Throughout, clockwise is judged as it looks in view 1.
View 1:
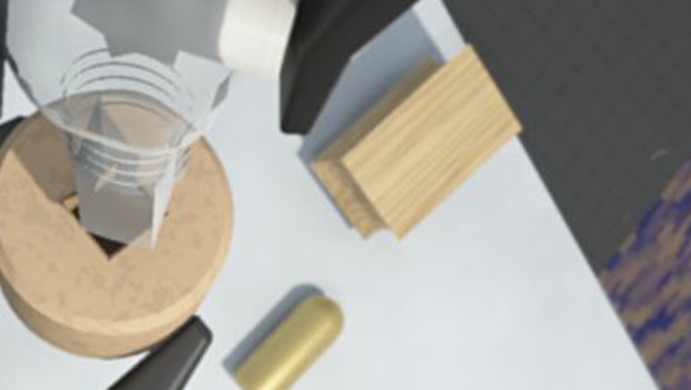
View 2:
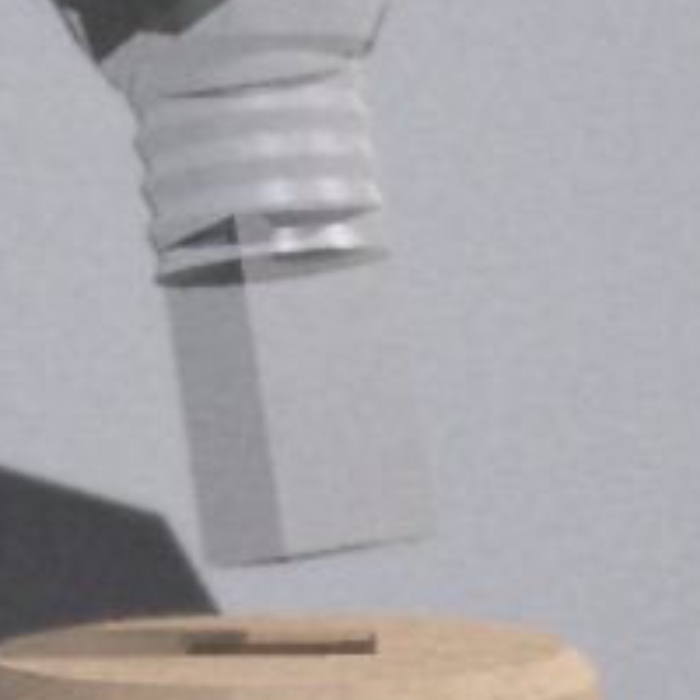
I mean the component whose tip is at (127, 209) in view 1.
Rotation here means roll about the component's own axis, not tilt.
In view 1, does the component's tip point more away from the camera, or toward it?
Away
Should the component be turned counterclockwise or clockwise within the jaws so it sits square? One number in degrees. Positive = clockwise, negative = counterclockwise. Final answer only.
-16
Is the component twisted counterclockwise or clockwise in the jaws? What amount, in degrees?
Clockwise, 16 degrees
